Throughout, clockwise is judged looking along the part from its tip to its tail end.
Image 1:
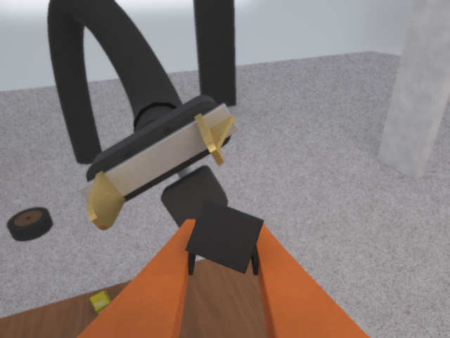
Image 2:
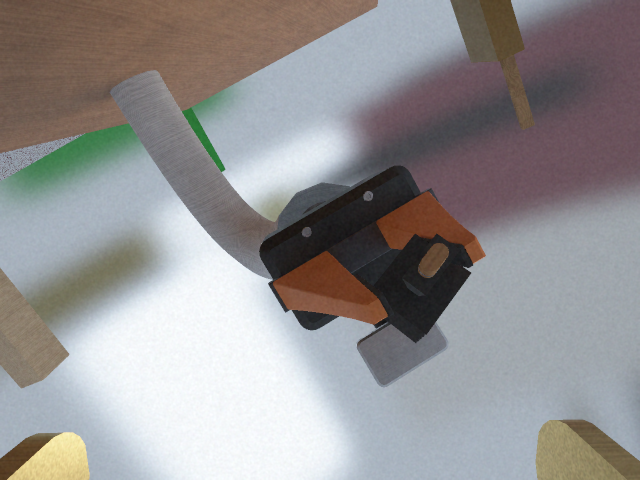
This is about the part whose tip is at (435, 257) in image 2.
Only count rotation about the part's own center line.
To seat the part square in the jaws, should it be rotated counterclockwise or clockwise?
Clockwise

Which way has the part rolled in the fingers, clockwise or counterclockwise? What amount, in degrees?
Counterclockwise, 21°
